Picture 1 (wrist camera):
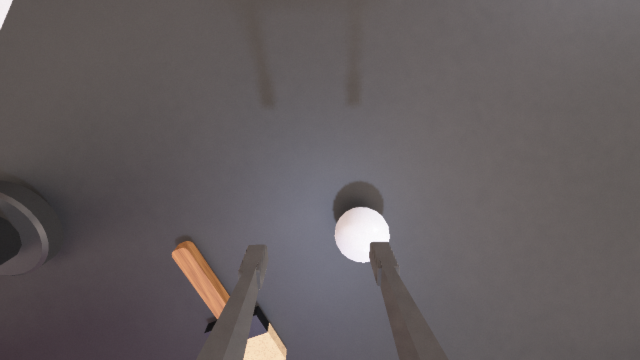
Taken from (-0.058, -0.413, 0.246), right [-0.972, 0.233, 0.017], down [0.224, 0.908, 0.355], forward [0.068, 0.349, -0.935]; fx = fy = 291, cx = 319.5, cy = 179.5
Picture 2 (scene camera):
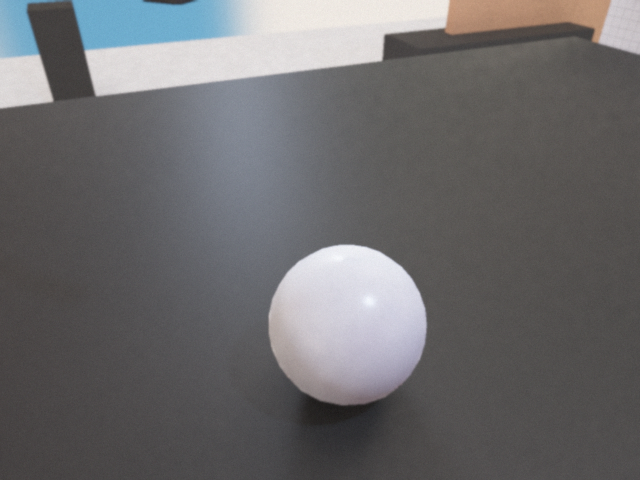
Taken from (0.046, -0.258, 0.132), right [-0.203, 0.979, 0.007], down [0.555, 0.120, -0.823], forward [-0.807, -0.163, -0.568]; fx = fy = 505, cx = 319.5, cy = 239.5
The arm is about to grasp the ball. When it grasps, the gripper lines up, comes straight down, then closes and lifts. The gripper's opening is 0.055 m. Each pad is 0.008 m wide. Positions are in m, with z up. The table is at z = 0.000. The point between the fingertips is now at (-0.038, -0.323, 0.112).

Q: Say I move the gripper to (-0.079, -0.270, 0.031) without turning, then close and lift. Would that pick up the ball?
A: No.
